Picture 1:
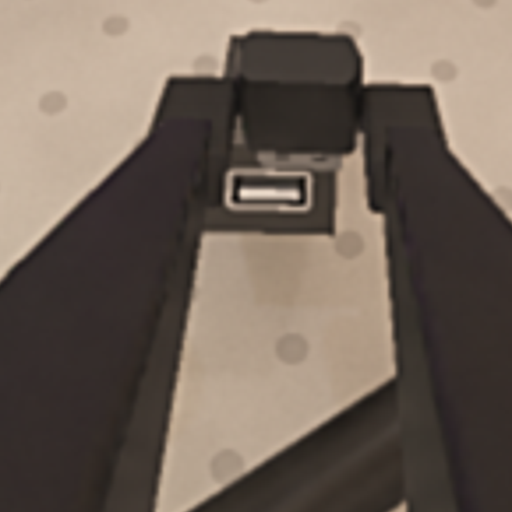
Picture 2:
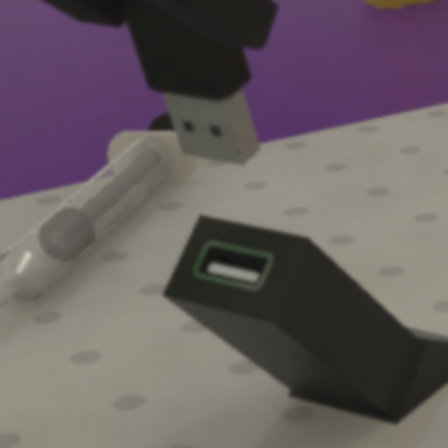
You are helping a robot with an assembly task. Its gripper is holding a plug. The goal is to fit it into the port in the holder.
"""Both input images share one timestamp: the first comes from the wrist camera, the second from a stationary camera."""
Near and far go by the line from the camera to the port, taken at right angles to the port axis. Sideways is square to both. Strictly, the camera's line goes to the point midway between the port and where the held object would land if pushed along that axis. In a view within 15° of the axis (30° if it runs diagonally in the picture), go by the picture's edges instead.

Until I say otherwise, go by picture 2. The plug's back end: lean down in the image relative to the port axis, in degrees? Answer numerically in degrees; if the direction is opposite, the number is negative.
-26
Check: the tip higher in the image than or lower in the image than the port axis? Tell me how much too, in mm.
Higher, 11.7 mm
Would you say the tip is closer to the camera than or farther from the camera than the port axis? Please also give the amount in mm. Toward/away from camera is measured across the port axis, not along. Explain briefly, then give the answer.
Picture 2: tip at (221, 152), port at (232, 265)
Picture 1: tip at (302, 154), port at (269, 189)
Let g be the gap along the axis, d the offset away from picture 2's camera, and s the offset downward in picture 2
s ≈ -11.7 mm
In picture 2 it looks 12.1 mm out along the axis: 0.65 g + 0.76 d + 0.03 s = 12.1
In picture 1 it looks 4.0 mm across the axis (right is positive): -0.96 d - 0.27 s = 4.0
Solving: g = 20.2 mm, d = -0.9 mm
So: Closer, 0.9 mm
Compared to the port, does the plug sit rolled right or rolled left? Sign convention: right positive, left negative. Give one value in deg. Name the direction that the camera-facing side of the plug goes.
-1
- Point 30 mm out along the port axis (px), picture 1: (260, 243)
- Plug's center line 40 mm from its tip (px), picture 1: (298, 58)
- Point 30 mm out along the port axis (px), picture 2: (128, 179)
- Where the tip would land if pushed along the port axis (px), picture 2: (285, 212)
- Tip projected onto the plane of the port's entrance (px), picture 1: (304, 126)
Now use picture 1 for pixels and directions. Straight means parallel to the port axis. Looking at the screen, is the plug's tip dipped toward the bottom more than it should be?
Yes
